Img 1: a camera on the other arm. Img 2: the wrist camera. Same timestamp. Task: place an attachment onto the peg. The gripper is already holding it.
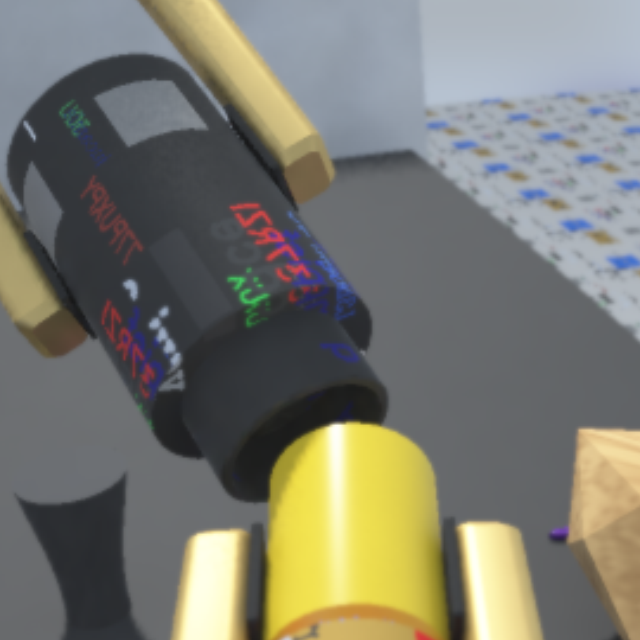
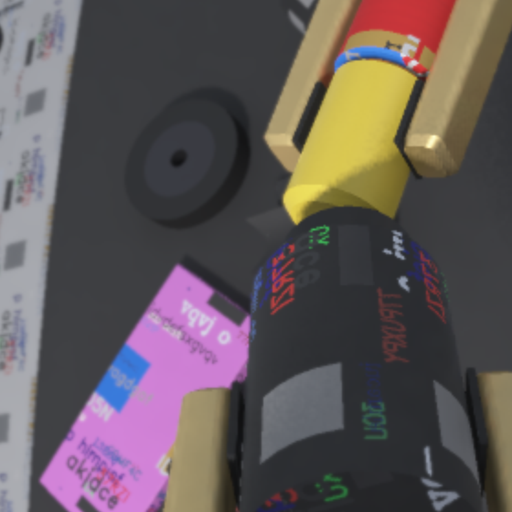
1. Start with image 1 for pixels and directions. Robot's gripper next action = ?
Swing the attachment's tail end 29° right and 19° away from the camera, pivoting on its leading end. Move the attachment 5.2 mm right. Then guide it straight on.
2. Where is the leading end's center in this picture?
(307, 443)
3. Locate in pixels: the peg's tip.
(352, 476)
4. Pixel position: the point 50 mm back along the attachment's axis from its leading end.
(135, 182)
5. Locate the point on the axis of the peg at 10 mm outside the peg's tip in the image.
(351, 423)
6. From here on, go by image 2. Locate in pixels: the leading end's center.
(347, 262)
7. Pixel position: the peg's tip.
(332, 225)
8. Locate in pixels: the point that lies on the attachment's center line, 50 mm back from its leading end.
(359, 491)
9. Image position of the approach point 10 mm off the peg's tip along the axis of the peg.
(313, 275)
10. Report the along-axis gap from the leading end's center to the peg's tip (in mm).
6.9 mm
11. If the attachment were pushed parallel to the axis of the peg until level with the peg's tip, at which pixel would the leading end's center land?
(359, 227)
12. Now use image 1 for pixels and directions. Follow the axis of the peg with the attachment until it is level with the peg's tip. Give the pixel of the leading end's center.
(307, 480)
